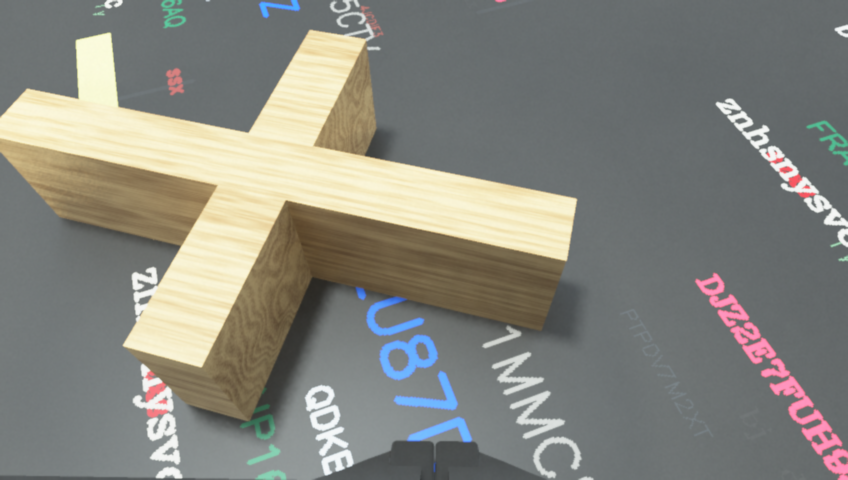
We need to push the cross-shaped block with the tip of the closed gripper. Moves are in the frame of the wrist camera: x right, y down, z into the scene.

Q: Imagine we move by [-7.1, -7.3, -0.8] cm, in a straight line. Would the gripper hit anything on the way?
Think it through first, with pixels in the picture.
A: Path of the gripper's tip: [434, 458] to [59, 84]
Height above the table: 0.7 cm to 5.5 cm
After 3.7 cm, a finger hits the cross-shaped block at [202, 365].
Answer: Yes
